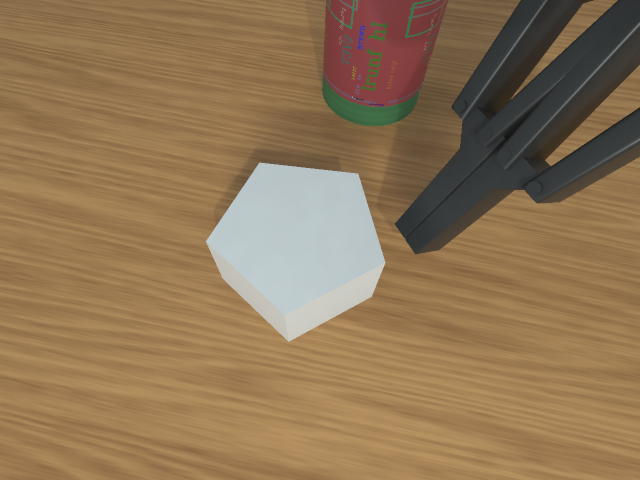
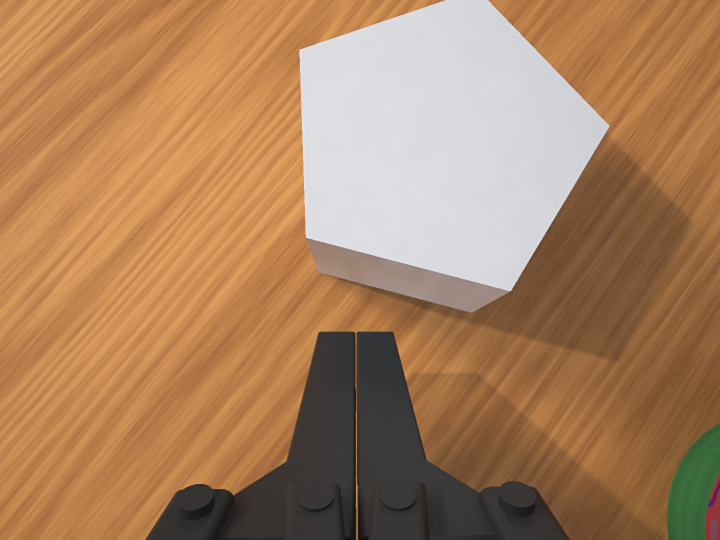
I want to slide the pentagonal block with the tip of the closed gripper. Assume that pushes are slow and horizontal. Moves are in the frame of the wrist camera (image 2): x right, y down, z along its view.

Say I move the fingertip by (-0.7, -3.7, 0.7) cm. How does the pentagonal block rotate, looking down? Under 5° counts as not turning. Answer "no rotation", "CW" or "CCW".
CW
